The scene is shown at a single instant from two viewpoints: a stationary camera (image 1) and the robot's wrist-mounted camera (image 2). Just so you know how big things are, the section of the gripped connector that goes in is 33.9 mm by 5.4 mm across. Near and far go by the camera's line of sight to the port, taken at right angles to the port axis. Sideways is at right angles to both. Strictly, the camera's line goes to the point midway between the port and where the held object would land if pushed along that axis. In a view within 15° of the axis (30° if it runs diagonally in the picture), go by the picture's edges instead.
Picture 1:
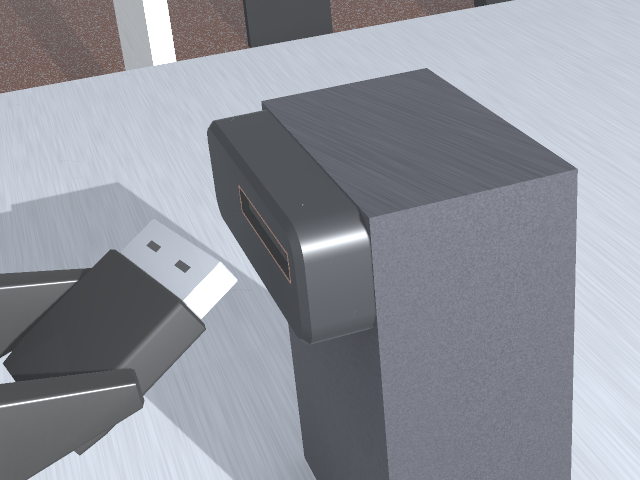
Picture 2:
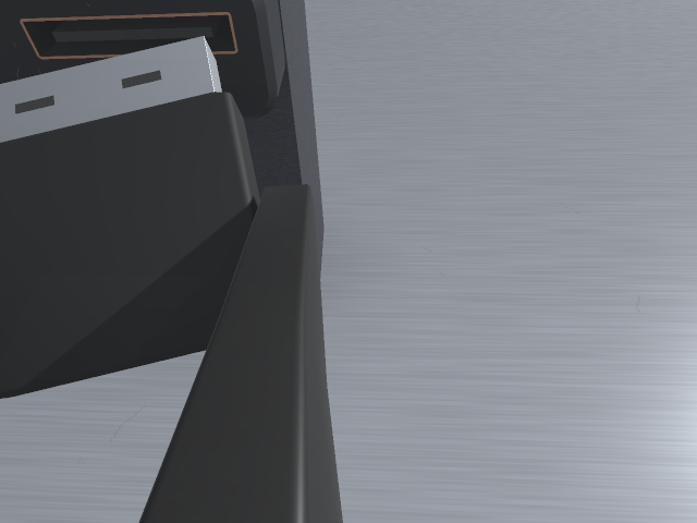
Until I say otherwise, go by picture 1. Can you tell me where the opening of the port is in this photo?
[263, 231]
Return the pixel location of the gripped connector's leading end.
[193, 247]
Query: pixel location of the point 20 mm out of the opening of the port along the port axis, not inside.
[164, 254]
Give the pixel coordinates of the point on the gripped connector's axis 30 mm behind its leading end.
[84, 360]
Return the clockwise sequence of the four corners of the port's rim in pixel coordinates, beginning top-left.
[239, 186], [287, 254], [290, 281], [242, 211]
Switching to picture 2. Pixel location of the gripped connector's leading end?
[96, 74]
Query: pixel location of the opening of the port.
[130, 36]
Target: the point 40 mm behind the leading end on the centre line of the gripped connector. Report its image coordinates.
[127, 349]
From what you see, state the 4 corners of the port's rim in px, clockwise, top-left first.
[22, 21], [228, 14], [235, 50], [40, 56]
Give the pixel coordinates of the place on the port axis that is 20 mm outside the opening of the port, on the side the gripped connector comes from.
[79, 93]
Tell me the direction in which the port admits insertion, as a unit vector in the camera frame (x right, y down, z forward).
[0.03, -0.72, 0.69]
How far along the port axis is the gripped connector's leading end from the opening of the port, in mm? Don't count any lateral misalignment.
14.3 mm
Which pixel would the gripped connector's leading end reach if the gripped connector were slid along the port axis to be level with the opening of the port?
[130, 36]
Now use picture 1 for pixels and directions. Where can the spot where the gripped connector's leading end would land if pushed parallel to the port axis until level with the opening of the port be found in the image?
[263, 231]
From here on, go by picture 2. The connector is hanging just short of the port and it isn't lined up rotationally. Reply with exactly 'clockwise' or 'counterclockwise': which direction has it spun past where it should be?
counterclockwise
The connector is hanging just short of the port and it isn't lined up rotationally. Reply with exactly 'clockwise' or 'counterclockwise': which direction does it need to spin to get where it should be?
clockwise
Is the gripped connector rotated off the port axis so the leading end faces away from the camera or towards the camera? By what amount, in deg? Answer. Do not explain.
towards, 7 degrees
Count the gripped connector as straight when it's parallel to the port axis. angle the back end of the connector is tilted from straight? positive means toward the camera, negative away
-7°
